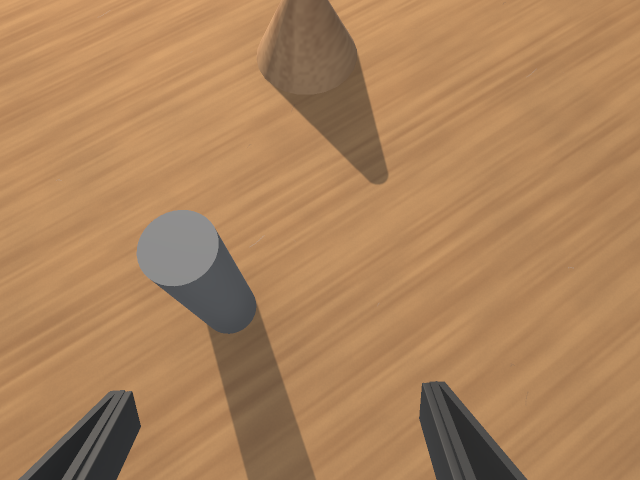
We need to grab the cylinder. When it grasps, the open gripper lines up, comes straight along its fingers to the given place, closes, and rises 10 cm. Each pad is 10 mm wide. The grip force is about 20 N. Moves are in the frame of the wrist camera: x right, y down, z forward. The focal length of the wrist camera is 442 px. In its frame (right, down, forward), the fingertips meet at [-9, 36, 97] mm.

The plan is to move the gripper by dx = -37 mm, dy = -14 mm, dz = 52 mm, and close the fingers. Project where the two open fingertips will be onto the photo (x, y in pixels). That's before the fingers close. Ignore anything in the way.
[92, 308] and [276, 303]

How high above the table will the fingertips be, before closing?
69 mm

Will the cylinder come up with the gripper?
No.
